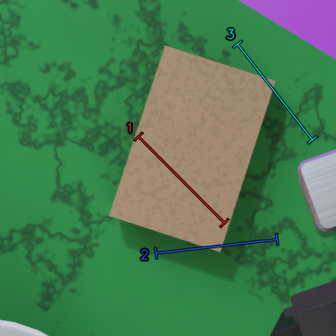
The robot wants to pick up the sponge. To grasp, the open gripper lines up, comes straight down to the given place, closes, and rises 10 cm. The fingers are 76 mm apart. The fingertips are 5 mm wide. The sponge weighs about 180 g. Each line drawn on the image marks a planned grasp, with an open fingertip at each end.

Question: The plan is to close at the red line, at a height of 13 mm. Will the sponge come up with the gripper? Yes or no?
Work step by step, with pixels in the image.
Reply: Open fingertips: [138, 136] and [224, 222]
Way in: a finger hits the sponge at [220, 229].
Answer: No
